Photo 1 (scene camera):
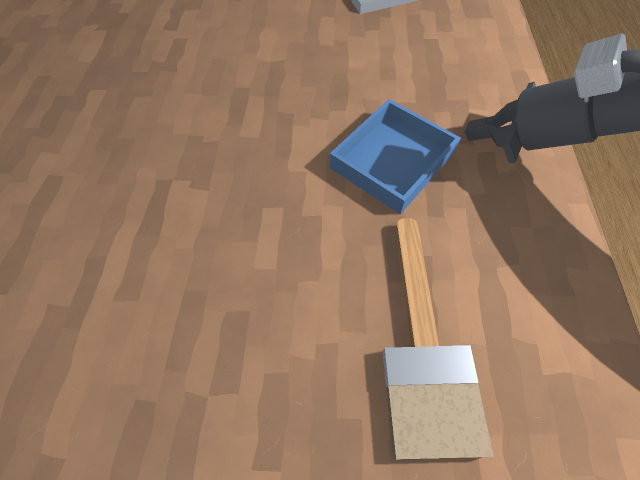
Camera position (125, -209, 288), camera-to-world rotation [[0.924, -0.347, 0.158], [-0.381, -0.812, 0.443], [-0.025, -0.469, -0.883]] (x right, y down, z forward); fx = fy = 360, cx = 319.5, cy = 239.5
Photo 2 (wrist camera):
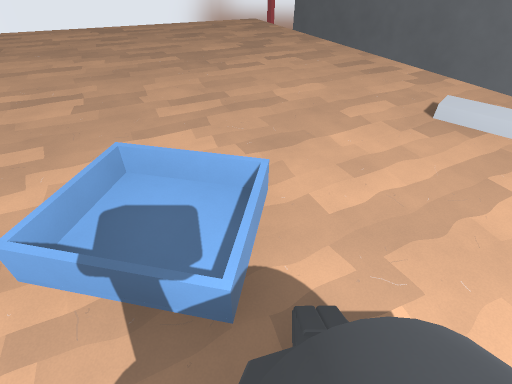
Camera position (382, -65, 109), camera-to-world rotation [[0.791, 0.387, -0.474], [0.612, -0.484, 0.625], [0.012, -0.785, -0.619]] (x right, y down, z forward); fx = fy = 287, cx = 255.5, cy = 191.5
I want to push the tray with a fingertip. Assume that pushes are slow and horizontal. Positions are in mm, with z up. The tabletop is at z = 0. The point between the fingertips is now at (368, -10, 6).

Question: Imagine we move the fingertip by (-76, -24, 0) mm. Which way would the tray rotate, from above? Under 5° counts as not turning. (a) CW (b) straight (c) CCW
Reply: a
